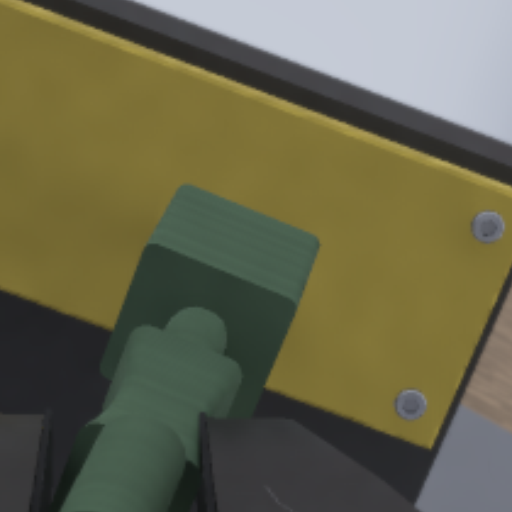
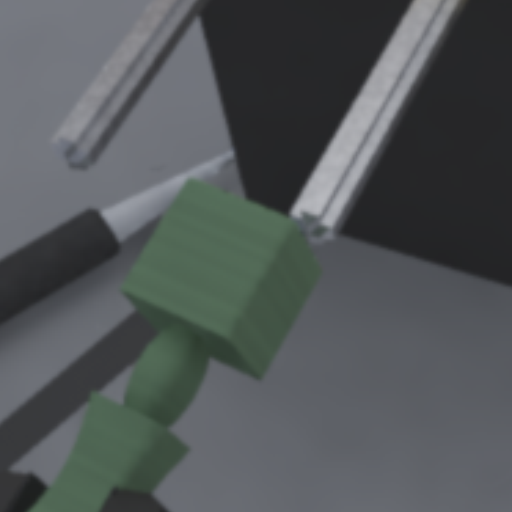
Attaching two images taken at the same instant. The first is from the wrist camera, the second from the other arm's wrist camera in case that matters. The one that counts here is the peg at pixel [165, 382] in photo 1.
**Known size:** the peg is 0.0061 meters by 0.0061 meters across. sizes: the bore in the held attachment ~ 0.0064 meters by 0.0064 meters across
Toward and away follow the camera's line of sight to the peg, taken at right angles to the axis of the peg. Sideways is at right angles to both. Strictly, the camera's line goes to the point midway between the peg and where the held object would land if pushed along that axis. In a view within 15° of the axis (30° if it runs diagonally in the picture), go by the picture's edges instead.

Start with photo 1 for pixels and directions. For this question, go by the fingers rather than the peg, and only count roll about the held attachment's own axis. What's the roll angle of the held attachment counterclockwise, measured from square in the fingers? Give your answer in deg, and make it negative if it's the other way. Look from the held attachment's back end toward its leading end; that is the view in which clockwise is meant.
-18
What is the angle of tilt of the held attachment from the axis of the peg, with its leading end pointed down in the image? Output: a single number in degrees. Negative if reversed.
-10
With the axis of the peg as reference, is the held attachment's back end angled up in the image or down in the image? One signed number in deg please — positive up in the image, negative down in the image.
-10
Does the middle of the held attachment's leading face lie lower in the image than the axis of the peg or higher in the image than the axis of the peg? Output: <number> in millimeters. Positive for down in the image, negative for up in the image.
-15
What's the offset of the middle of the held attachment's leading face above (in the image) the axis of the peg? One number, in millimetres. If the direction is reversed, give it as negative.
15
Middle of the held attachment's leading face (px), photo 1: (226, 272)
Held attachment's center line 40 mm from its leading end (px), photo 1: (137, 466)
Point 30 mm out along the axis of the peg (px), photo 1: (157, 474)
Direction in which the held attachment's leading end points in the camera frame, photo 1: [0.23, -0.42, 0.88]
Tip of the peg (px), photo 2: (307, 234)
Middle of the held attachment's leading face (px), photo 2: (257, 224)
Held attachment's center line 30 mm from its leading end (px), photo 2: (127, 445)
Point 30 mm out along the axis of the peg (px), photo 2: (203, 419)
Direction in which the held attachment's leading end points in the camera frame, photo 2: [0.46, -0.85, 0.26]
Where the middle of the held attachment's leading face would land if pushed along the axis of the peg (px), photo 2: (297, 157)
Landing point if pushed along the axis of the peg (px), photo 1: (226, 248)
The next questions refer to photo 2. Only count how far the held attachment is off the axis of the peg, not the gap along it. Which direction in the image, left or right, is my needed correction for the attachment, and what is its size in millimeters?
Right, 6 mm
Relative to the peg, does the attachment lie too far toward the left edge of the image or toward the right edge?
It lies too far toward the left edge.
